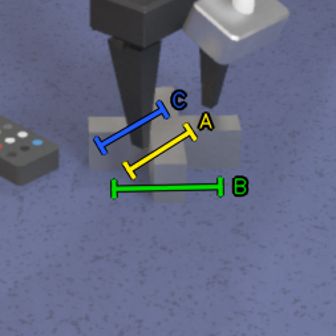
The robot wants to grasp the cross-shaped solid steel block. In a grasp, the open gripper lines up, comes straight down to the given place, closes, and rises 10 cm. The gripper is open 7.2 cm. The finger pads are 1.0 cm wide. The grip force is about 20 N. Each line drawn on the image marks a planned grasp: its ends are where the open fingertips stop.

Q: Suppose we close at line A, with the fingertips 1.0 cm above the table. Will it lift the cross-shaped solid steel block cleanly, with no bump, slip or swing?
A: Yes
